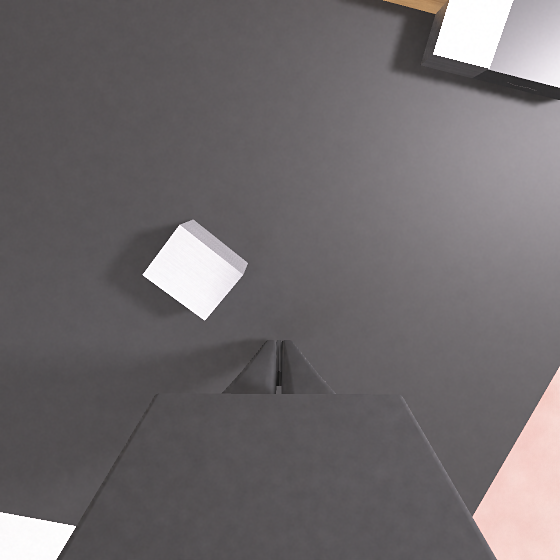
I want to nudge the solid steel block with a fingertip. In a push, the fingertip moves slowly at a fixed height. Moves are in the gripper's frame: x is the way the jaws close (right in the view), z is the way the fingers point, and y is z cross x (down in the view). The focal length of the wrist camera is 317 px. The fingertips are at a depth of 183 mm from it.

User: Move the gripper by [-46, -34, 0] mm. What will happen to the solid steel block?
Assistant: It slides, and turns clockwise by about 40° (seen from above).

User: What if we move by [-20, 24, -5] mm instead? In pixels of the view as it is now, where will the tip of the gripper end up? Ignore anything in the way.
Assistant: [244, 387]

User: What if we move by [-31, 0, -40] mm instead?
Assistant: [210, 388]
